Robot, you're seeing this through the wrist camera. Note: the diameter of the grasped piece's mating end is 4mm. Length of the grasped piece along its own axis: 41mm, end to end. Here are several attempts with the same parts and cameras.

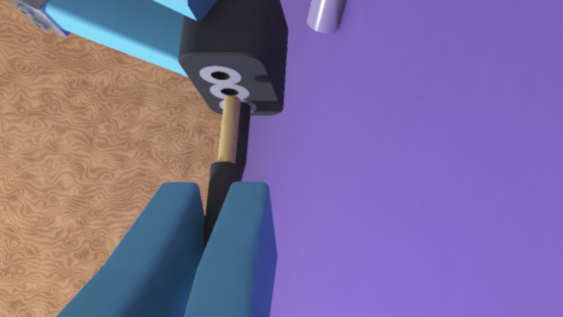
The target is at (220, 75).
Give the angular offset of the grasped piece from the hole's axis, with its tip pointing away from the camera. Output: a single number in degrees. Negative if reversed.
-0.2
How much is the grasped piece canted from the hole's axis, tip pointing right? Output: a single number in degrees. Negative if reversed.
0.0
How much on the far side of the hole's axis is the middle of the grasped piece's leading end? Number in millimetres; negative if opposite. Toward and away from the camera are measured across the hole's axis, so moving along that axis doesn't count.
1.0
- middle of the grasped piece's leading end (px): (232, 97)
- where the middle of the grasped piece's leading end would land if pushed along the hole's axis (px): (234, 79)

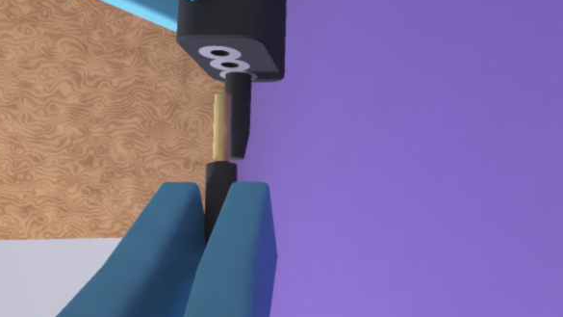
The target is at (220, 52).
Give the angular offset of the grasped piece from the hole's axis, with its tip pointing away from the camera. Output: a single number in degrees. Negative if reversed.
5.8
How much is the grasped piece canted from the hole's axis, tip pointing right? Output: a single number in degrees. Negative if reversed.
-1.3
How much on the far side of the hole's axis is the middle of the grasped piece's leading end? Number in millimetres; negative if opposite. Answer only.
1.4
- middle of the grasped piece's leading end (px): (223, 93)
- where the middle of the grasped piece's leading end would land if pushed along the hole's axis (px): (224, 55)

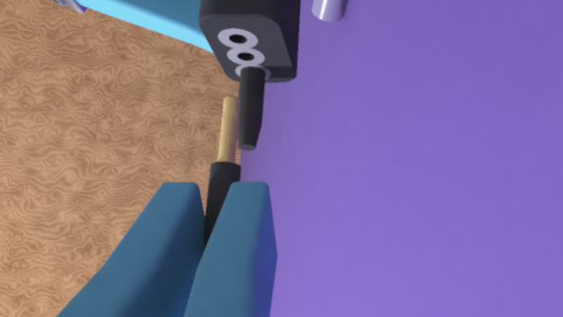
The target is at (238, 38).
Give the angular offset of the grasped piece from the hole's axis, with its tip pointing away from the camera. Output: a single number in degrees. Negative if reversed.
0.0
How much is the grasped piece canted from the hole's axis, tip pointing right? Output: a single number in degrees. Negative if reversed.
0.0
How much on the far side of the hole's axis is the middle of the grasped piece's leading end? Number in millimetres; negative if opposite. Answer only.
0.0
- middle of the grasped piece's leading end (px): (232, 97)
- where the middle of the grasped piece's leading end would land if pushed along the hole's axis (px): (238, 38)

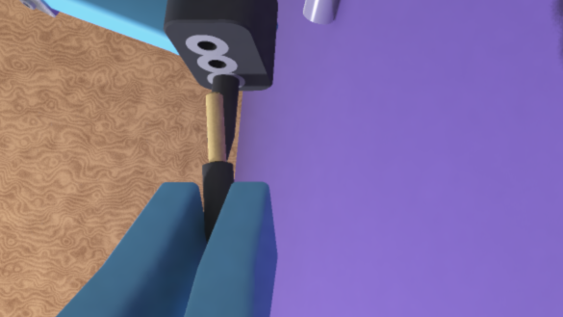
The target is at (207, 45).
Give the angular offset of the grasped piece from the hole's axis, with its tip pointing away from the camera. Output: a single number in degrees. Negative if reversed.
-3.5
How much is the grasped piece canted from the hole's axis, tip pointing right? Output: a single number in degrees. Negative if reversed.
-8.1
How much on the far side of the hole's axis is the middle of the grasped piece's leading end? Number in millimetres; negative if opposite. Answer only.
3.0
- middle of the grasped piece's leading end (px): (214, 93)
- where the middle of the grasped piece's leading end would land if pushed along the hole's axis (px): (218, 53)

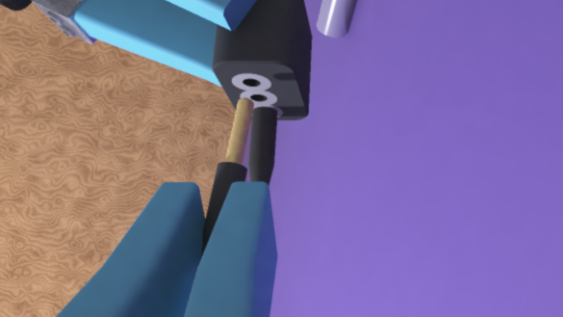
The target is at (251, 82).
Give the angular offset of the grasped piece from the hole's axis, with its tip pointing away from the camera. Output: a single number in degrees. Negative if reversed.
0.7
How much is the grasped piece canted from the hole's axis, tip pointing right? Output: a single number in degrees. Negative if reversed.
6.1
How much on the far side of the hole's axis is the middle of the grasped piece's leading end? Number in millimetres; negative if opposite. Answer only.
-2.7
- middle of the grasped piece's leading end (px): (246, 100)
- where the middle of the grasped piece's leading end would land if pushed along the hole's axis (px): (248, 77)

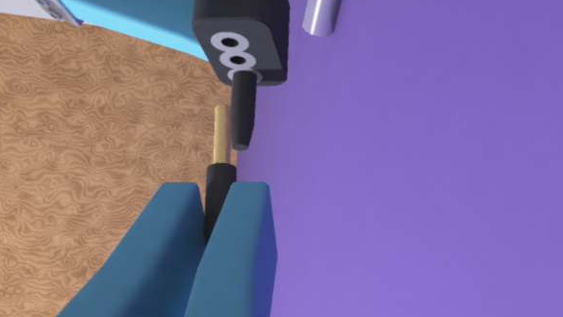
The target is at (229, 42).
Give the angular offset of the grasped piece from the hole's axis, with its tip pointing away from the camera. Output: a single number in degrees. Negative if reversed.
6.9
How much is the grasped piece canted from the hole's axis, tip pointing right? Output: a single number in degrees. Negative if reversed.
-2.6
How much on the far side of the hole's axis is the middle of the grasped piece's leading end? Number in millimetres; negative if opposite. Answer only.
-1.1
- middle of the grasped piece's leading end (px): (223, 106)
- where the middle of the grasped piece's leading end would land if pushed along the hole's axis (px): (229, 40)

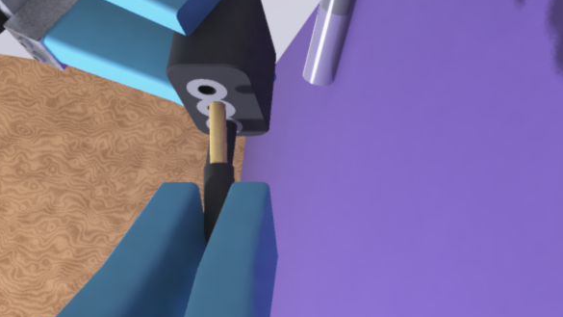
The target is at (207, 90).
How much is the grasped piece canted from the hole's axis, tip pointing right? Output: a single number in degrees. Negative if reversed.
-7.9
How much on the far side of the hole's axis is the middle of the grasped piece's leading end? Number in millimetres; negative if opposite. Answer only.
-1.1
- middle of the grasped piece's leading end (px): (217, 103)
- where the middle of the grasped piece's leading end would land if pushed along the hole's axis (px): (219, 89)

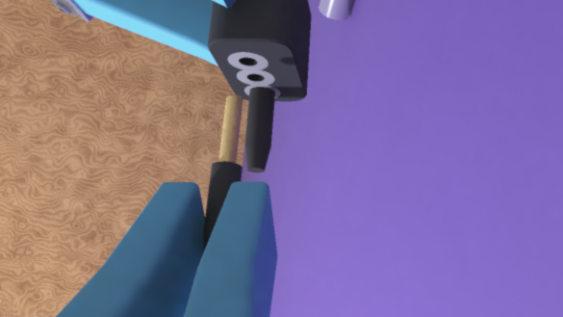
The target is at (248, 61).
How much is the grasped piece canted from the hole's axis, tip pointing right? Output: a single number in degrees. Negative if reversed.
0.6
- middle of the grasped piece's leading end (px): (234, 96)
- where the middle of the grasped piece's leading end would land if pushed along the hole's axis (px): (238, 61)
